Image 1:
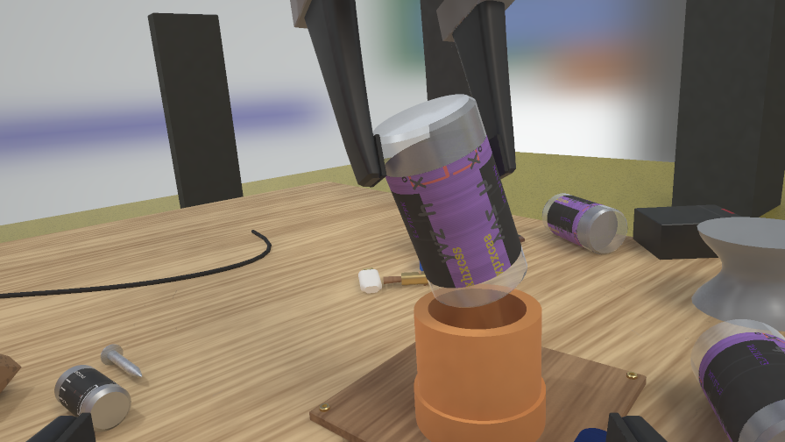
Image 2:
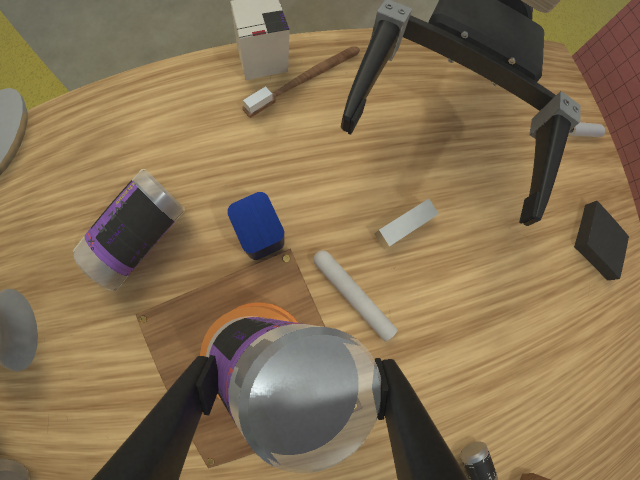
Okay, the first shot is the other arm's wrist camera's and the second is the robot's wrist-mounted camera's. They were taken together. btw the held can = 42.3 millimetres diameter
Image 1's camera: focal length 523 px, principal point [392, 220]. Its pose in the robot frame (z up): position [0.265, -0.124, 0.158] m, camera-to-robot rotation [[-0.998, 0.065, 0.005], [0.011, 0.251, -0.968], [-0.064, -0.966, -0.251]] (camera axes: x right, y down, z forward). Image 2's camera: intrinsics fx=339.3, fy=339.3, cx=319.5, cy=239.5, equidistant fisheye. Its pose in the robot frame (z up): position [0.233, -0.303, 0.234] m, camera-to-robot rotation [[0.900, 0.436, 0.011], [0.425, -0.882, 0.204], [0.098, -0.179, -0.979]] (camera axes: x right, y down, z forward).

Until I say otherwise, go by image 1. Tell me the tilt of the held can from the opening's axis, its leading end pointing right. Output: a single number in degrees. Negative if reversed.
16
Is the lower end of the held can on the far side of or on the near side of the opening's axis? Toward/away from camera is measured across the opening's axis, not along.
Near side
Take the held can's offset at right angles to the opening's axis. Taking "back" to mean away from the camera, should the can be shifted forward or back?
back
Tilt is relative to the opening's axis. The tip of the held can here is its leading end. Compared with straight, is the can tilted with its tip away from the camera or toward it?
It's tilted with its tip away from the camera.
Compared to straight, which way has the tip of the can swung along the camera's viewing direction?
Away from the camera
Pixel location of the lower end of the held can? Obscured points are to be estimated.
[479, 279]
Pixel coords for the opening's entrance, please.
[476, 307]
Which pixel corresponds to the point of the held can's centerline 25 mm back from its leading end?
[462, 231]
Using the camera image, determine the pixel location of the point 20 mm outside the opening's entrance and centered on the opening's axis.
[475, 264]
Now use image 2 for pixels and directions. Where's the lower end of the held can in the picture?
[250, 360]
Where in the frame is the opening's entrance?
[253, 360]
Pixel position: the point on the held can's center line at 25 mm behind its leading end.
[264, 370]
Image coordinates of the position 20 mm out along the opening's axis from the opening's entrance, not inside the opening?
[249, 368]
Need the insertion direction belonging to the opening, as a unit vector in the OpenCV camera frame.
[-0.10, 0.18, 0.98]
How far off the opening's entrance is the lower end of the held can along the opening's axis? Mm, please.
13.7 mm
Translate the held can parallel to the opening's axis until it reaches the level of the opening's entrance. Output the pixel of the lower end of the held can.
[252, 355]
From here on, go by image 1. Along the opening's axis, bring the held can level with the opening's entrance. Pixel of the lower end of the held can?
[480, 309]
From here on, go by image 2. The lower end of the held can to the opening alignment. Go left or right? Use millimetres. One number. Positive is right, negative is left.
0.2
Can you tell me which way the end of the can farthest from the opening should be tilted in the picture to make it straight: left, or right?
Left
